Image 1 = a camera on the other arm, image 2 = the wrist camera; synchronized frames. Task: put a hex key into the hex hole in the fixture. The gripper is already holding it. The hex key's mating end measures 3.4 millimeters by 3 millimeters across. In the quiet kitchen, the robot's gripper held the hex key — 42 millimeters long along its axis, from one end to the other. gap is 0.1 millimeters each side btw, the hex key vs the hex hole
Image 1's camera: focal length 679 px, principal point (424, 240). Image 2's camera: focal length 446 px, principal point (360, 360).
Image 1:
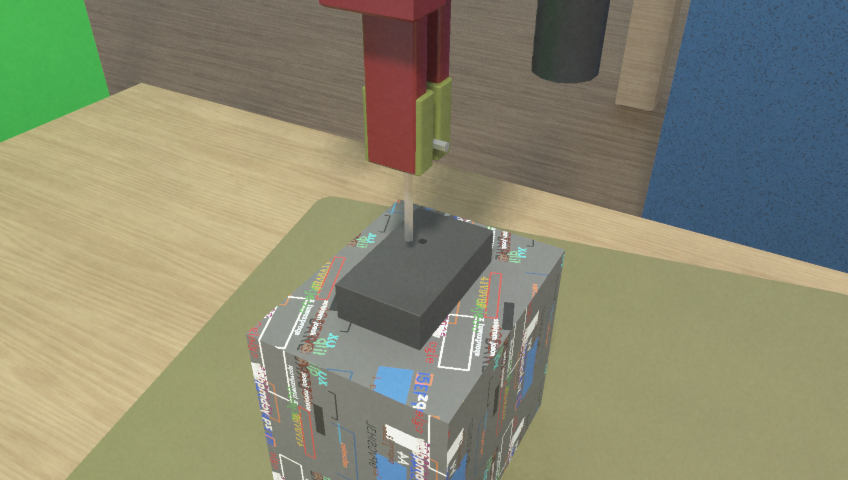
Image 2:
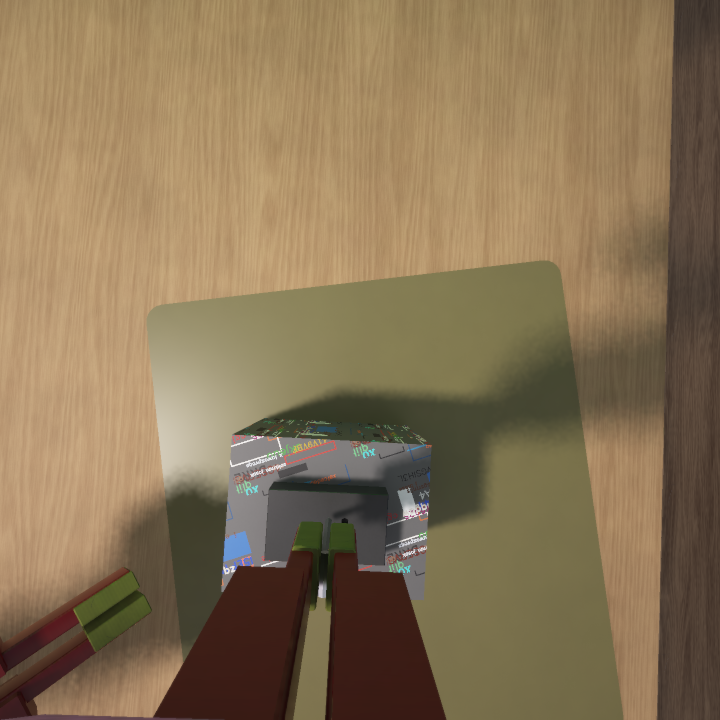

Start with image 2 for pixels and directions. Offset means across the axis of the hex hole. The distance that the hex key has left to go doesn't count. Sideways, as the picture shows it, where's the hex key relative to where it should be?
Too far left
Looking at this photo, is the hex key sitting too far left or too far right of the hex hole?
It's sitting too far left.
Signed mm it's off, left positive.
7.6 mm
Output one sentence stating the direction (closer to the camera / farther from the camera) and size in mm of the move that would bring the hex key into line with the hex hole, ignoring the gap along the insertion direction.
Move it 1.5 mm farther from the camera.
